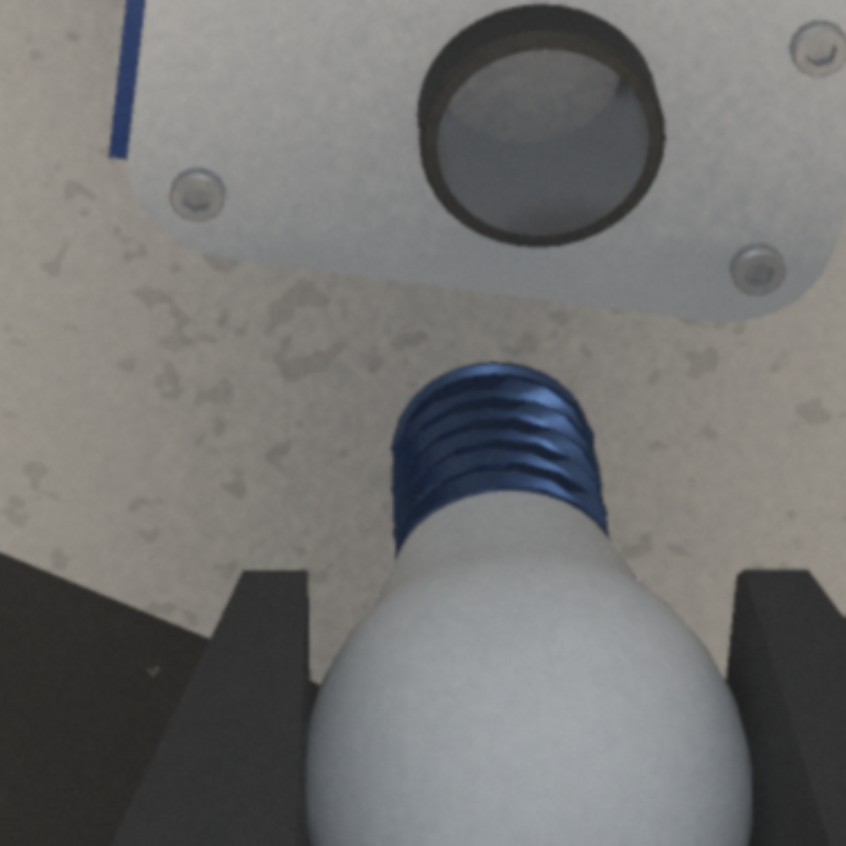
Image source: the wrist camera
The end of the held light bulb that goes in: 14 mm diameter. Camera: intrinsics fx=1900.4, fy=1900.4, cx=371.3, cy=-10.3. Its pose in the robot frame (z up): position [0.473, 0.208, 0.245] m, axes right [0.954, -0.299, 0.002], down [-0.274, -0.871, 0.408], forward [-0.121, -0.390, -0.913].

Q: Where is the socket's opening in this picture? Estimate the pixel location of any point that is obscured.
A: (542, 144)
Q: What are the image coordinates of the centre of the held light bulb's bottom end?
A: (491, 439)
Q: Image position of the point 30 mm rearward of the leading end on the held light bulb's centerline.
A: (526, 788)
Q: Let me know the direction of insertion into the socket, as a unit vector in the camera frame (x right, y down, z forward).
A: [0.00, -0.41, 0.91]
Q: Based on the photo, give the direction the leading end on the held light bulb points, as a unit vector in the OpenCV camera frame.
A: [0.00, -0.41, 0.91]
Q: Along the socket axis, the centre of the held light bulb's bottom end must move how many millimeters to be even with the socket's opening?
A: 12.8 mm
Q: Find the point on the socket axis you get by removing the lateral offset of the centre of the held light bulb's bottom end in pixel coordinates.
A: (559, 240)
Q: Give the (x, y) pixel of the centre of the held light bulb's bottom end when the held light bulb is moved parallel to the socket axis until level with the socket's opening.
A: (481, 332)
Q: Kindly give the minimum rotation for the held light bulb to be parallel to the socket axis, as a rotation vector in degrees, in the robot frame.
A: [0, 0, 0]
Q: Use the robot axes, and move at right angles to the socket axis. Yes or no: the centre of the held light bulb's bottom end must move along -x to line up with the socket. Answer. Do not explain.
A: No
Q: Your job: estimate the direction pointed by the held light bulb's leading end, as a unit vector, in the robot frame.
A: [0.00, 0.01, -1.00]
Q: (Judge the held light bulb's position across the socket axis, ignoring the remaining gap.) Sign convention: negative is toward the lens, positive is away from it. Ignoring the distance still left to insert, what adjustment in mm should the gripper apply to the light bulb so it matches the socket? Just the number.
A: -15.2
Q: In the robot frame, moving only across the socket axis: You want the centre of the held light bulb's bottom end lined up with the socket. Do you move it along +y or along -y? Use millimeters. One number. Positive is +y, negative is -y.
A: 14.0
